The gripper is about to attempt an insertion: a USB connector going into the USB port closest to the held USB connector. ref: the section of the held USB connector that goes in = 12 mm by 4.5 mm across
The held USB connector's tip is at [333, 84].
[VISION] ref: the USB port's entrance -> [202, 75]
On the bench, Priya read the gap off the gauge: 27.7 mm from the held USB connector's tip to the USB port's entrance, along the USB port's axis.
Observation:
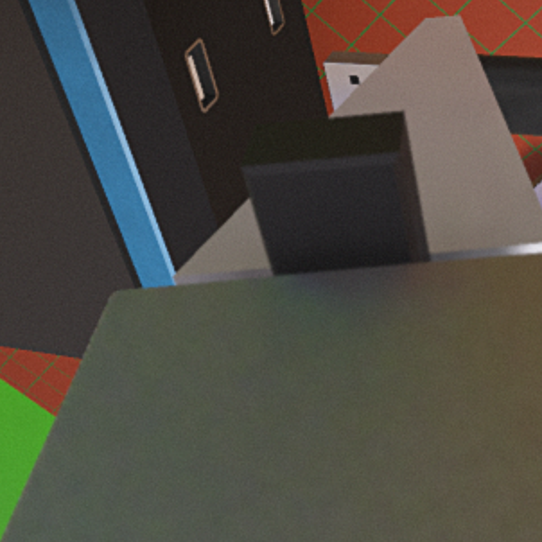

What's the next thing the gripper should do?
It's lined up and straight, so slide it straight in.
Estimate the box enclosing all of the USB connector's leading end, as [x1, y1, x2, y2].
[322, 49, 343, 117]
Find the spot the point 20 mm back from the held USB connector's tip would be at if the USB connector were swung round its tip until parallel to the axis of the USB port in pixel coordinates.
[435, 90]
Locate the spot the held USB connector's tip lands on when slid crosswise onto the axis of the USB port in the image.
[333, 83]
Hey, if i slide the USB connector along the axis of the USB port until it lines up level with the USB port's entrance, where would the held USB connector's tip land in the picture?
[202, 75]
